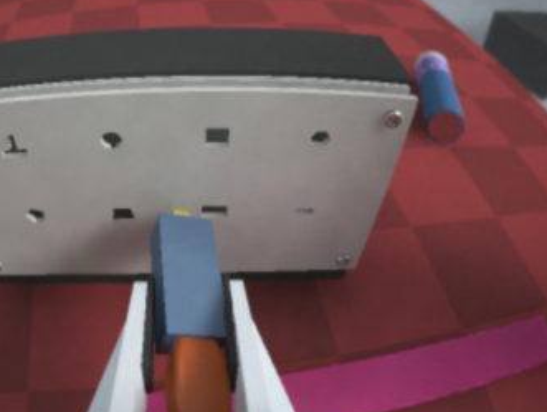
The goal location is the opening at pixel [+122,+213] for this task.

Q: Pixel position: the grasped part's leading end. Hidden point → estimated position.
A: [179, 214]
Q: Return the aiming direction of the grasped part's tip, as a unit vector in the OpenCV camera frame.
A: [-0.08, -0.77, 0.64]
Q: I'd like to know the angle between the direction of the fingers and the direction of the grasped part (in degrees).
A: 13
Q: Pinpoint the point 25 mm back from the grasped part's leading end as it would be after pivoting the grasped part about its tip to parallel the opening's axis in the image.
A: [179, 293]
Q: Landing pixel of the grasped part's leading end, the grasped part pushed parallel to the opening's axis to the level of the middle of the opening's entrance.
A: [179, 211]
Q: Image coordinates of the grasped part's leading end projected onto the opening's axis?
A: [122, 216]
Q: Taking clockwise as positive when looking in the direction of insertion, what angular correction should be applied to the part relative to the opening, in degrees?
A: -17°
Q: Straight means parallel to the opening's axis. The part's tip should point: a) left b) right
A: b
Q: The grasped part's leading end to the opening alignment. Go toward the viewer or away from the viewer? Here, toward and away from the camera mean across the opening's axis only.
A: Away
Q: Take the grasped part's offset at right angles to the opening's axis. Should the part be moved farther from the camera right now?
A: Yes
